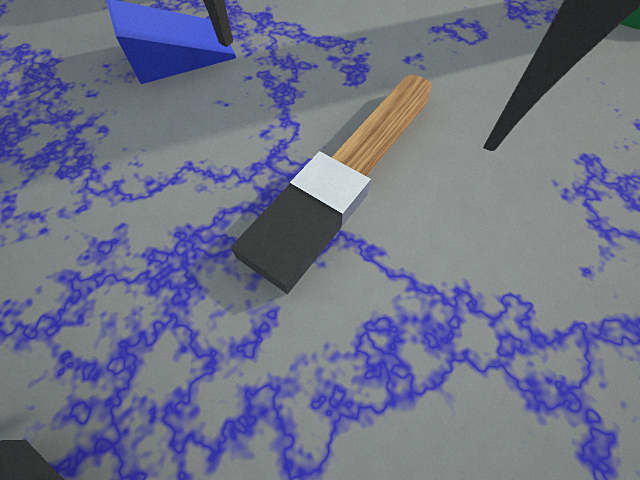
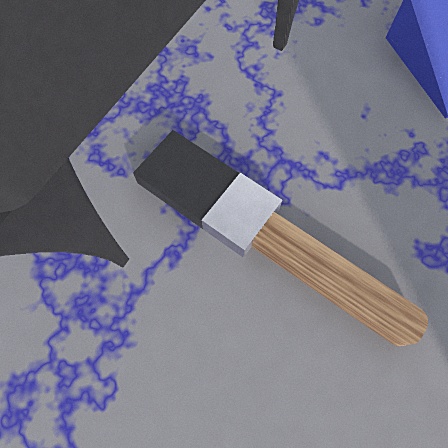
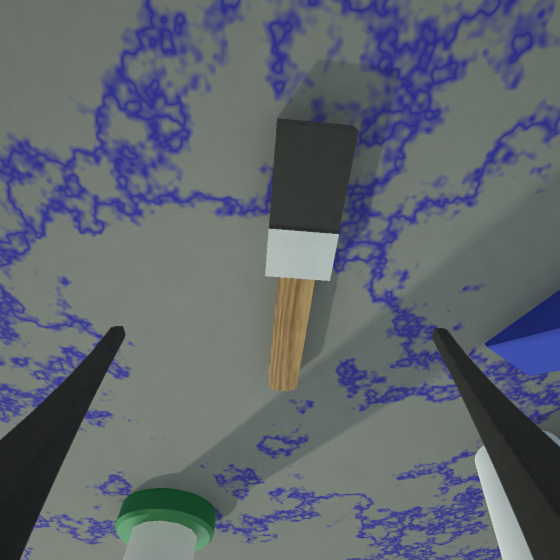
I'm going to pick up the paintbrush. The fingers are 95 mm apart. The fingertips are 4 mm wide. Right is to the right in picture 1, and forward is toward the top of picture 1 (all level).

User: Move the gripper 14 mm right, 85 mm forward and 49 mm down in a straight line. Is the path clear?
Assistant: Yes
